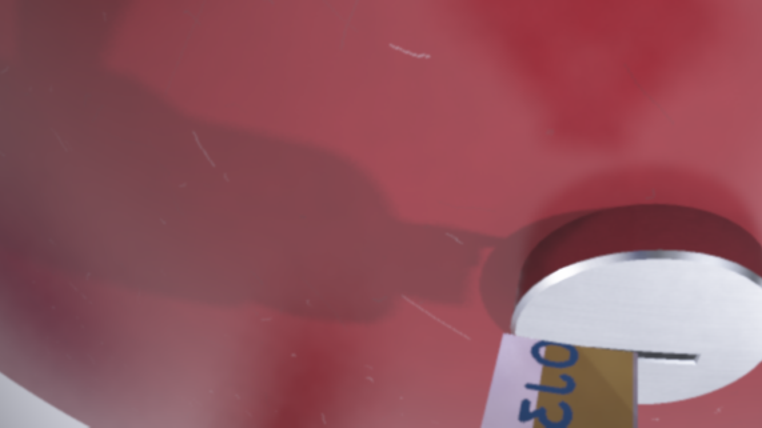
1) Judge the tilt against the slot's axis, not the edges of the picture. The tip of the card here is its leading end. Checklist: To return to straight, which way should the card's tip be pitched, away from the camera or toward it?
The tip should be pitched 6° toward the camera.
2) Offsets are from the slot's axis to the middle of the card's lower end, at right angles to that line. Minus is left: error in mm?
-15.1 mm
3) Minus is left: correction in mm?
15.1 mm
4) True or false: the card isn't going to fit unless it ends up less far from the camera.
False
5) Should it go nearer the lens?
No
